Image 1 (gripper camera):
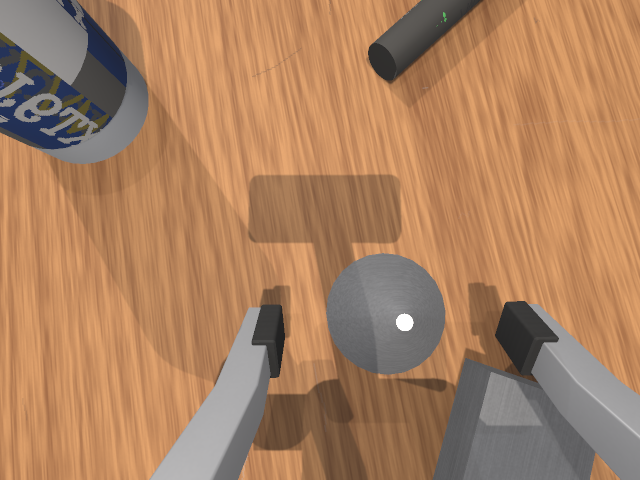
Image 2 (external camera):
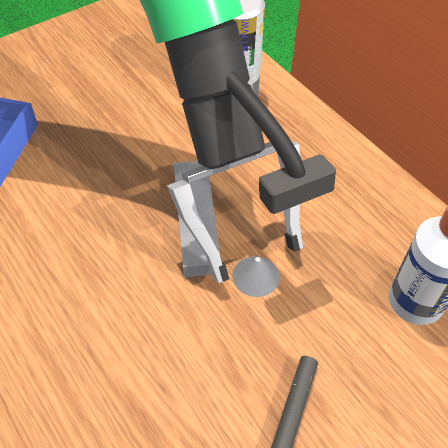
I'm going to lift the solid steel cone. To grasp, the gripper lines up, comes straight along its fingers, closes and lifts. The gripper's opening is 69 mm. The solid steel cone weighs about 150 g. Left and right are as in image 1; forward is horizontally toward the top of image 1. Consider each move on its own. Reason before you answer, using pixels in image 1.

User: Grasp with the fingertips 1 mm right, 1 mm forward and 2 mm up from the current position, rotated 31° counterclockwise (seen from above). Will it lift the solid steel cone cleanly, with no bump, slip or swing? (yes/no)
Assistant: Open fingertips: (300, 377) and (483, 260)
Their height above the table: 24 mm
Way in: clear.
The fingers overlap it by 7 mm from their tips.
They meet a corner or a slope.
That's too steep for friction to hold.
Answer: no

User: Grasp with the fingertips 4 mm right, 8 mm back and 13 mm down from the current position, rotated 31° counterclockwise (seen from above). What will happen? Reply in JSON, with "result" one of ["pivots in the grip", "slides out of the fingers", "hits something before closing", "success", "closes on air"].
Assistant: Open fingertips: (313, 391) and (473, 288)
Their height above the table: 8 mm
Way in: clear.
The fingers overlap it by 10 mm from their tips.
They meet a corner or a slope.
That's too steep for friction to hold.
Answer: {"result": "slides out of the fingers"}
